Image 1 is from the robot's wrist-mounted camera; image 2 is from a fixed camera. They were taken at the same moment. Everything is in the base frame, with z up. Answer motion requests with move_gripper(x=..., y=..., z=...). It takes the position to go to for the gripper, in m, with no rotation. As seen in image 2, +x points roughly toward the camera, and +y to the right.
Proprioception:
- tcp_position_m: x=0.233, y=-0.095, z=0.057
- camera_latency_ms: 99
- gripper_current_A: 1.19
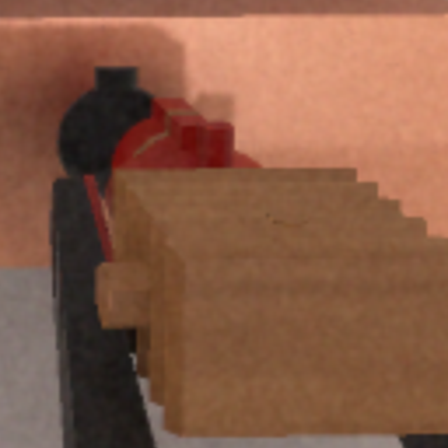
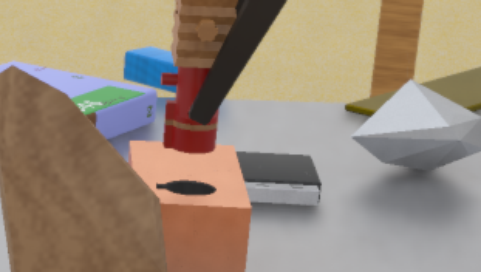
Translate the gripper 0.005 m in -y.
move_gripper(x=0.233, y=-0.100, z=0.057)

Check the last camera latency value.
99 ms
